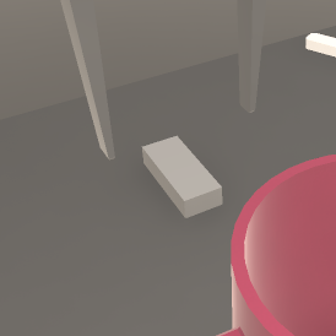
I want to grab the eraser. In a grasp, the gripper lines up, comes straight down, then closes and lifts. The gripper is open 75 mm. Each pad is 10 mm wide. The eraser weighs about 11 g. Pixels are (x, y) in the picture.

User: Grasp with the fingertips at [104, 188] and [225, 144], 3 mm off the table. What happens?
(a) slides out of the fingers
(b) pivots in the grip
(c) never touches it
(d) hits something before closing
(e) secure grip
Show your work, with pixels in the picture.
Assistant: Way in: clear.
The fingers overlap it by 8 mm from their tips.
Width at the pads: 21 mm
Once gripped, the pads press on it head-on.
Weight: about 11 g
Center of mass: [181, 174], 15 mm horizontally from the middle of where it's gripped
The pads can hold that.
Answer: e
